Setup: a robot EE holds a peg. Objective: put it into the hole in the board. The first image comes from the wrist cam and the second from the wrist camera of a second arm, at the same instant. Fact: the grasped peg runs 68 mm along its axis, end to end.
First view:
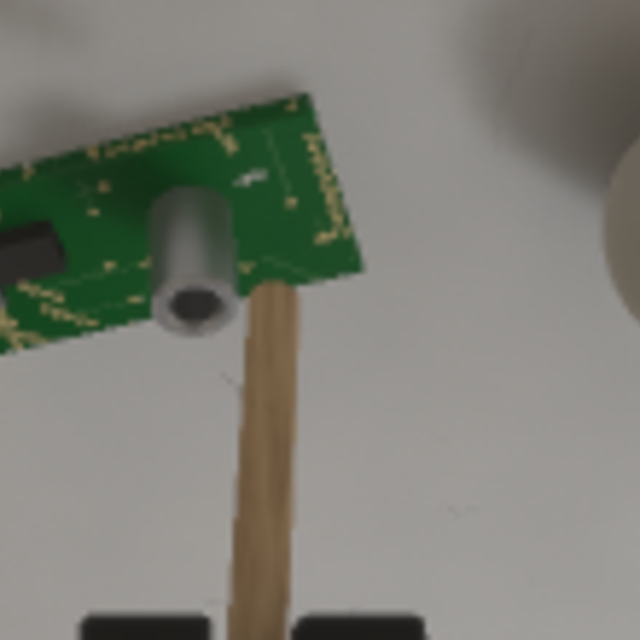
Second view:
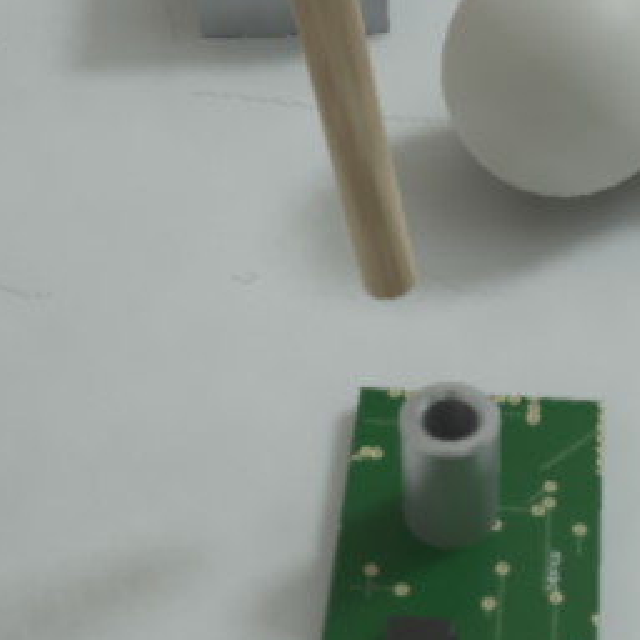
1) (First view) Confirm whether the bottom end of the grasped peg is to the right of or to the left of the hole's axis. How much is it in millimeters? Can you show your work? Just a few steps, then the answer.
Tip at (273, 297), hole at (194, 309)
Gap along the axis ≈ 7.3 mm
Pushed straight in, it lands at (269, 248)
Its miss has a component of 78.6 px to the right
Scale that way ≈ 9.37 px/mm
Offset = 78.6 / 9.37 = 8.4 mm
Answer: right, 8.4 mm
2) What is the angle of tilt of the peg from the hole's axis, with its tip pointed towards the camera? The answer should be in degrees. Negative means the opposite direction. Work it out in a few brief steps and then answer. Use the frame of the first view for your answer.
Tip at (273, 297)
30 mm back along its center line: (263, 514)
If it were straight, that would be at (294, 534)
The difference has a component of 19.2 px nearer to the camera
At about 6.56 px/mm, that's 19.2 / 6.56 = 2.9 mm
Its back end leans asin(2.9 / 30) = 6° that way, so its tip points further from the camera
Answer: -6
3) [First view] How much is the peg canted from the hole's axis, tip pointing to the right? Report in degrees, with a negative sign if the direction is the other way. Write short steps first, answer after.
Tip at (273, 297)
30 mm back along its center line: (263, 514)
If it were straight, that would be at (294, 534)
The difference has a component of 29.8 px to the left
At about 11.05 px/mm, that's 29.8 / 11.05 = 2.7 mm
Its back end leans asin(2.7 / 30) = 5° that way, so its tip points to the right
Answer: 5
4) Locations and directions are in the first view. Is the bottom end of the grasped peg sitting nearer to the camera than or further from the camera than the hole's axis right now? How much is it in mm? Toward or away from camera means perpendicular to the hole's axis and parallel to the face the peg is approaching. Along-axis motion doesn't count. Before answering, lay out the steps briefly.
The first view: tip at (273, 297), hole at (194, 309)
The second view: tip at (390, 283), hole at (450, 416)
Let g be the gap along the axis, d the offset away from the first view's camera, and s the offset to the right in the first view
s ≈ 8.4 mm
In the first view it looks -0.8 mm out along the axis: 0.72 g + 0.69 d - 0.02 s = -0.8
In the second view it looks -5.6 mm across the axis (right is positive): 0.95 d + 0.3 s = -5.6
Solving: g = 7.3 mm, d = -8.5 mm
Answer: nearer, 8.5 mm
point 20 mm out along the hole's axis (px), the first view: (201, 451)
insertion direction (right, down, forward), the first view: [0.00, -0.84, 0.55]
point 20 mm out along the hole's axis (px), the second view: (448, 262)
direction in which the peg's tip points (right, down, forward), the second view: [0.06, 0.58, 0.82]
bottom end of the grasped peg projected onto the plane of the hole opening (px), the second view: (393, 336)
